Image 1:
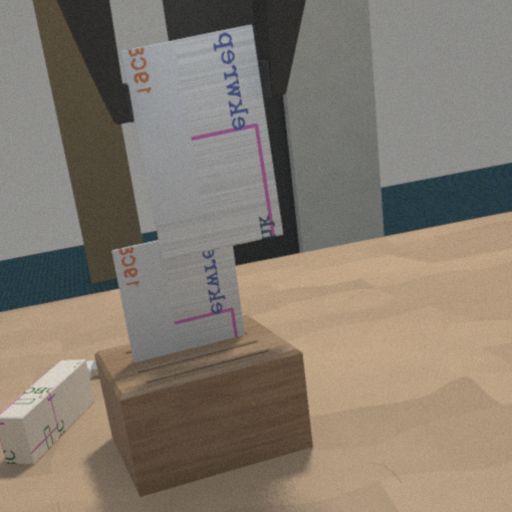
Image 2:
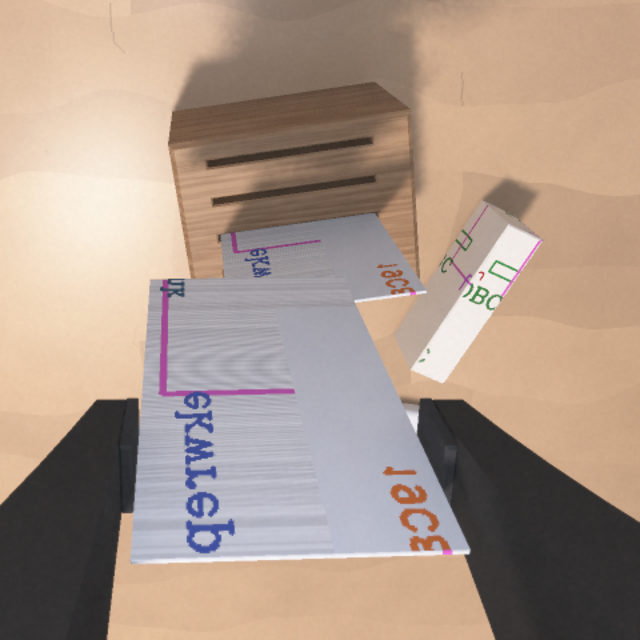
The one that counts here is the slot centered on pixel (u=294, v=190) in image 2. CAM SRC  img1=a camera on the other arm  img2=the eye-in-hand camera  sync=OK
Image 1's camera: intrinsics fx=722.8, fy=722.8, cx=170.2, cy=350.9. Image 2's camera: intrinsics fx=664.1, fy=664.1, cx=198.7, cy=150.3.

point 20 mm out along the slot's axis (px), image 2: (303, 213)

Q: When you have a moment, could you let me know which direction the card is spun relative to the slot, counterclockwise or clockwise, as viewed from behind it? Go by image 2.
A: Clockwise

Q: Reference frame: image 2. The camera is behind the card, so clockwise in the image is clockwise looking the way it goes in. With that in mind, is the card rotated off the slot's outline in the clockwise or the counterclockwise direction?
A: It's rotated off in the clockwise direction.
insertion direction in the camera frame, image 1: [0.16, 0.93, 0.34]
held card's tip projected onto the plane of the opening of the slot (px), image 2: (237, 217)
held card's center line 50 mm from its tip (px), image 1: (202, 130)
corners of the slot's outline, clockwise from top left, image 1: (138, 370), (255, 340), (257, 341), (139, 372)
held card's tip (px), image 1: (223, 247)
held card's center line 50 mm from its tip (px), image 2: (270, 401)

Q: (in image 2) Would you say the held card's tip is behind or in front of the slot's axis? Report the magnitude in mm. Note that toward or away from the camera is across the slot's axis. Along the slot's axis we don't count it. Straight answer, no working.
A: behind, 4 mm
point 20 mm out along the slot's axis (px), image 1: (191, 313)

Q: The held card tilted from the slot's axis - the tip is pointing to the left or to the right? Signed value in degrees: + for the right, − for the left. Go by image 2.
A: -1
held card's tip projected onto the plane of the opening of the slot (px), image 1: (236, 340)
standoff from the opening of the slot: 44 mm
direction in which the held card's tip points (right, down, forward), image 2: [-0.03, -0.33, 0.94]
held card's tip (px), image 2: (246, 278)
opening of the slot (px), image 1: (198, 355)

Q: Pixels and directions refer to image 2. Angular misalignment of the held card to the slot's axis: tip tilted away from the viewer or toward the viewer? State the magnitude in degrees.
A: toward, 2 degrees
